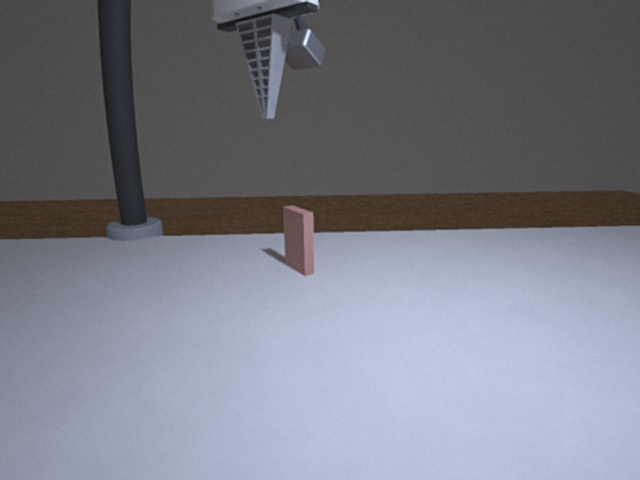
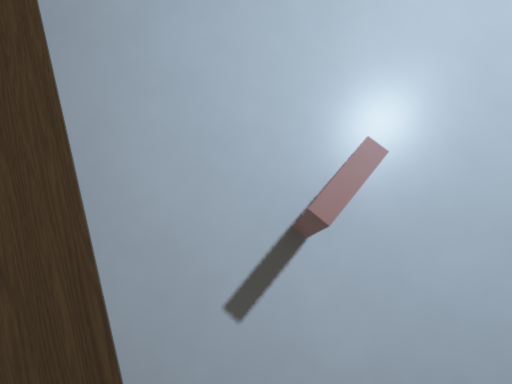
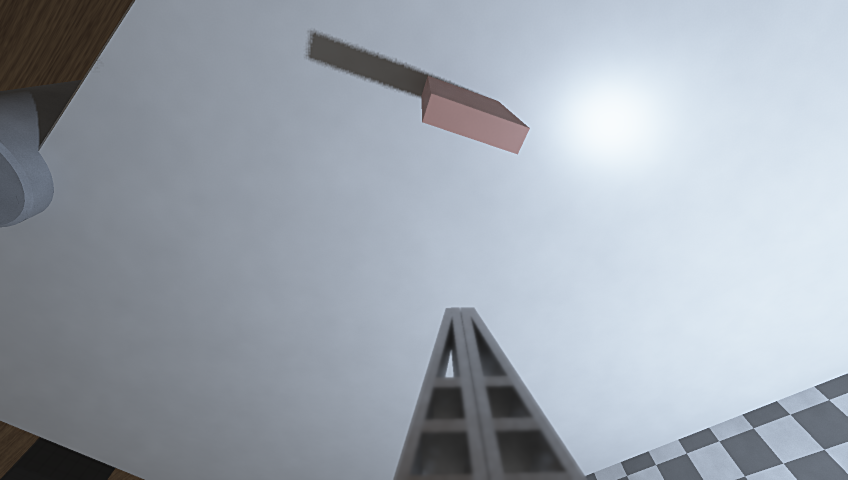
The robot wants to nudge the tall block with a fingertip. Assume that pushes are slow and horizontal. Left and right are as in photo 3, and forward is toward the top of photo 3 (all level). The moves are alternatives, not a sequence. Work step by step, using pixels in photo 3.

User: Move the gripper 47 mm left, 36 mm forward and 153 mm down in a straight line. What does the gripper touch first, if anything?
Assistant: Path of the gripper's tip: [459, 323] to [355, 93]
Height above the table: 192 mm to 39 mm
Nothing is in the way.
Answer: Nothing

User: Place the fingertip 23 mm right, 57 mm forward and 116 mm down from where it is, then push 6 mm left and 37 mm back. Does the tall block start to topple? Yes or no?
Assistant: Center of mass: [466, 109]
Path: [490, 55] to [472, 135]
The push is 76 mm up, and the edge of the base is 7 mm past the center of mass.
Tipping takes table friction over about 0.1, and most tables have more.
Answer: Yes
